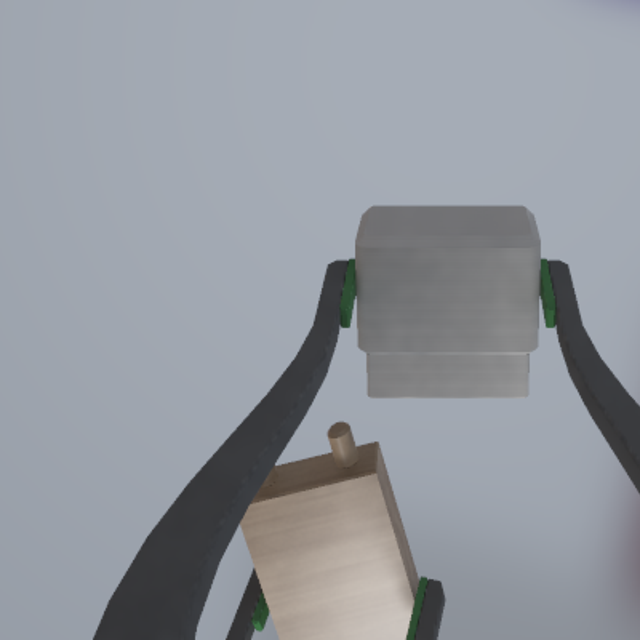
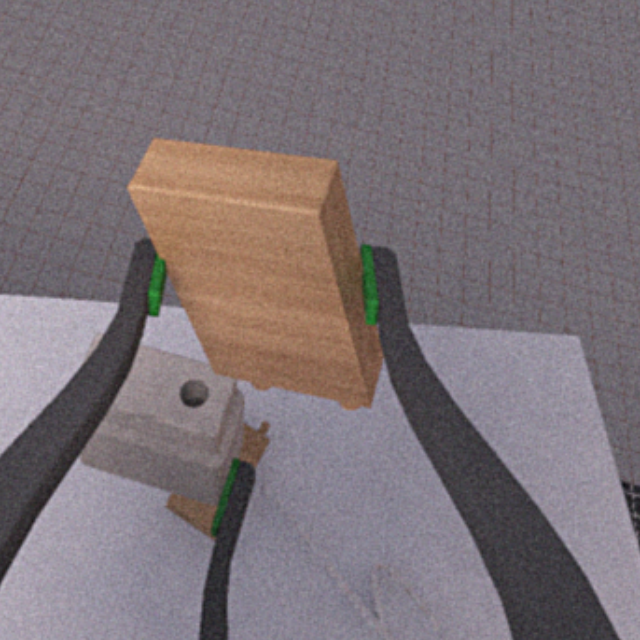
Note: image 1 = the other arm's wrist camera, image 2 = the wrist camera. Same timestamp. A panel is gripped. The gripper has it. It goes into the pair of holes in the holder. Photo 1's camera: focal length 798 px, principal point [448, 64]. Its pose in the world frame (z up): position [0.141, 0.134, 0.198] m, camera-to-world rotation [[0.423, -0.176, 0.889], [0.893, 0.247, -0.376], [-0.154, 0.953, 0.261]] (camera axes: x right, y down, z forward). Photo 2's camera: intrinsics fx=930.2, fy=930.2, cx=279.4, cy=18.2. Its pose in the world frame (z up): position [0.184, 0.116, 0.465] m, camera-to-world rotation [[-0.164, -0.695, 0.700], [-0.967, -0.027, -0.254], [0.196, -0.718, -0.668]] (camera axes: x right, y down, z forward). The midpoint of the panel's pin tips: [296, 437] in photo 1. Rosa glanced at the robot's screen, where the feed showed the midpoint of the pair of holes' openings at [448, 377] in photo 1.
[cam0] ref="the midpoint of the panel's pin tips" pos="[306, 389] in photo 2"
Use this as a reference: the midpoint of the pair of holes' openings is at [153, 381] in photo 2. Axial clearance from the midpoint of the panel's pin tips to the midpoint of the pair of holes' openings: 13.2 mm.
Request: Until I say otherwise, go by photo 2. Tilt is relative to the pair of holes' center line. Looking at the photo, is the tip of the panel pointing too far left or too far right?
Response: It's pointing too far right.

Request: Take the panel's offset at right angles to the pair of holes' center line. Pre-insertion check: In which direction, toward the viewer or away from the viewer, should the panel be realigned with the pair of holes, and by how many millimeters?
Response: Away from the viewer, 8.7 mm

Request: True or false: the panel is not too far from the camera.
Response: True

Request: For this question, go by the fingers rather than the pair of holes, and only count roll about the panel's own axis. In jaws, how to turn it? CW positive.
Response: -17°

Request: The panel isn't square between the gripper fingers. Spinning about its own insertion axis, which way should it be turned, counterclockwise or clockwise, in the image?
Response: counterclockwise

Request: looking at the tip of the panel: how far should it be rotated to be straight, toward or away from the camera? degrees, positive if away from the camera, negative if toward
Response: +4°

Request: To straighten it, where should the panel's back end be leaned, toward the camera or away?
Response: It should be leaned toward the camera.

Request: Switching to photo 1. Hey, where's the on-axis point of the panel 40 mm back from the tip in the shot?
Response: [350, 606]

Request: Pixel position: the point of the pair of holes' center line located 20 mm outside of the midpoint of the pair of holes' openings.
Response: [448, 469]

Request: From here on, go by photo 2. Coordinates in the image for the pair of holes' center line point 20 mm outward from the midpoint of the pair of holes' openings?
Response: [147, 329]

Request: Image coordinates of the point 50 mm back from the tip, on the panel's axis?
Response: [244, 213]

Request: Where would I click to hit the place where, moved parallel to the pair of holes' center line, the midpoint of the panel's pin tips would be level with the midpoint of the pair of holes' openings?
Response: [303, 422]

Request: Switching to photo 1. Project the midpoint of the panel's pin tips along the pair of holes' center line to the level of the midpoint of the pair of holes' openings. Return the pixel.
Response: [294, 376]

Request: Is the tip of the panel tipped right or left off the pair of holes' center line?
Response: left

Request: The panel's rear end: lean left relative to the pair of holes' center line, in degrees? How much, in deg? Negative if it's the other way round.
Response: -13
